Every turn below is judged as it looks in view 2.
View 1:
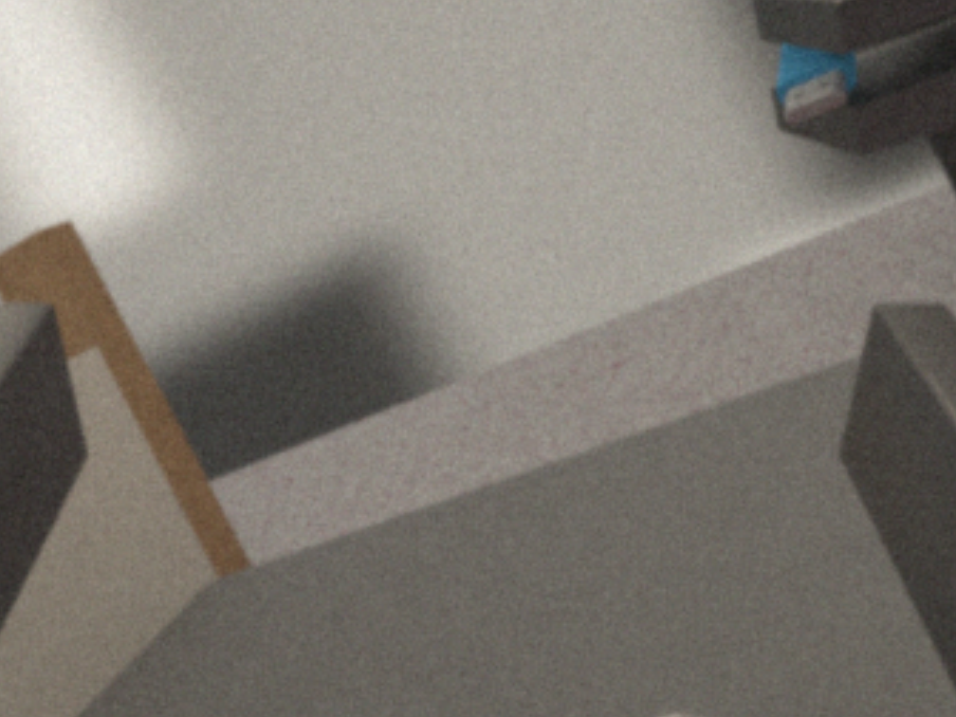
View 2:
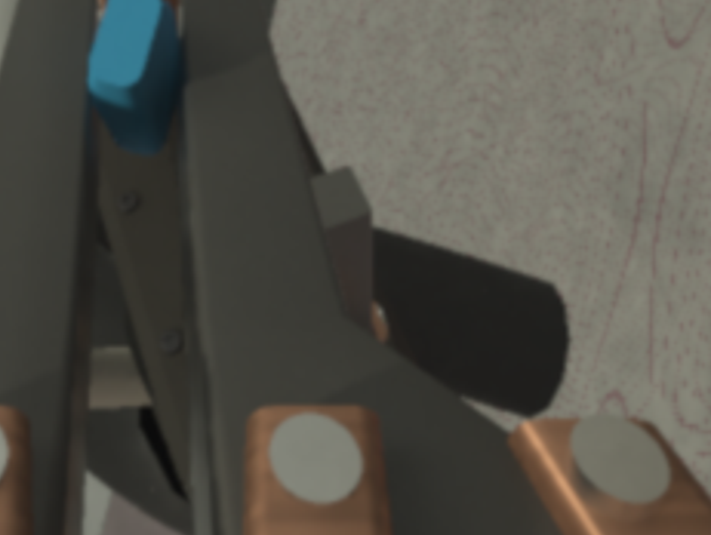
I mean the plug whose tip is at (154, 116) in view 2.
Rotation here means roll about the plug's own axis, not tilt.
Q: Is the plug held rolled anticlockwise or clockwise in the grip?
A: clockwise
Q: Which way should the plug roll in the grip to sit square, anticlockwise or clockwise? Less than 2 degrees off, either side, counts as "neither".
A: anticlockwise
